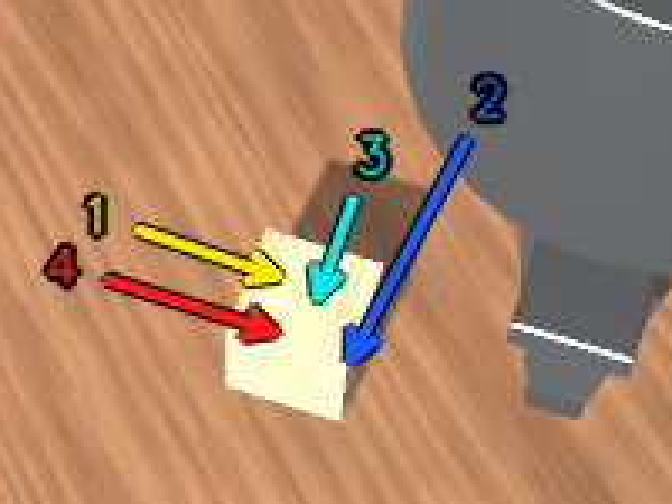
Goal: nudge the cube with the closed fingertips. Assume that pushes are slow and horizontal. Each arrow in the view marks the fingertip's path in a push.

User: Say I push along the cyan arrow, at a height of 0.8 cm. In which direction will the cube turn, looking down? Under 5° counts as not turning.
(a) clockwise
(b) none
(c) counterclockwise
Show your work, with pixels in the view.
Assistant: The push goes from [353, 199] to [317, 296].
In the view, it goes mostly down.
The center of mass is at [303, 326]. Projected to the push's height, it's at [303, 334].
The push's line passes through the center of mass.
Pushing down, through the center of mass, slides it with almost no turn.
Answer: b
